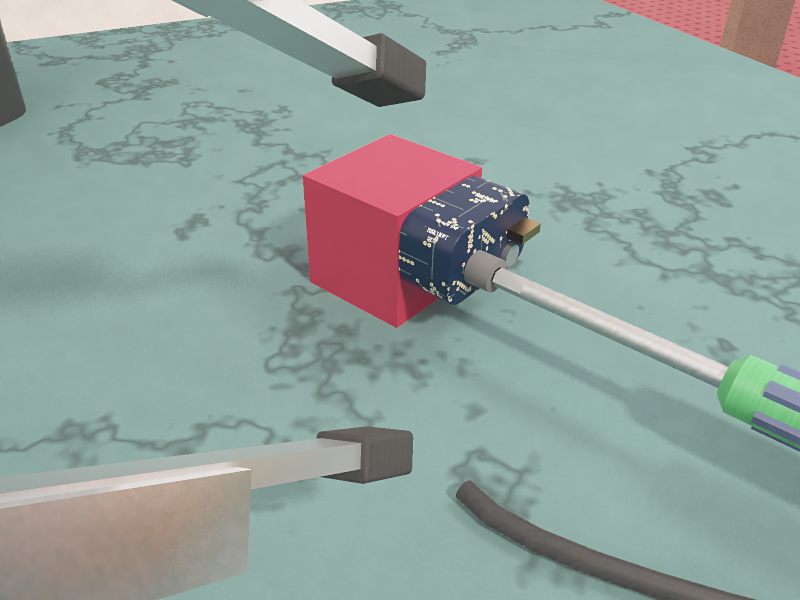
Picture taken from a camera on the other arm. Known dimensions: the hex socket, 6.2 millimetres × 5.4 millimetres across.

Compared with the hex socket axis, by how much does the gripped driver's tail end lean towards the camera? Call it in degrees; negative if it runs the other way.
0
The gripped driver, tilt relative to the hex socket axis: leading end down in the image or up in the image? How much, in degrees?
0°
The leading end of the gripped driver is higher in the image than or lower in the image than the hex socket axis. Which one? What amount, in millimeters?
0.0 mm
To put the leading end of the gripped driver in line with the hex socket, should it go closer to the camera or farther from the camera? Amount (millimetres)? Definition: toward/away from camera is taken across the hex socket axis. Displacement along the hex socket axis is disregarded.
0.0 mm
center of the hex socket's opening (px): (496, 276)
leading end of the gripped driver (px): (497, 276)
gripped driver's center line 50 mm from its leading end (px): (654, 347)
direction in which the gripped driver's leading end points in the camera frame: [-0.77, -0.39, 0.52]
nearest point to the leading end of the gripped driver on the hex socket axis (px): (497, 276)
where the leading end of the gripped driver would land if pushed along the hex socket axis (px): (496, 276)
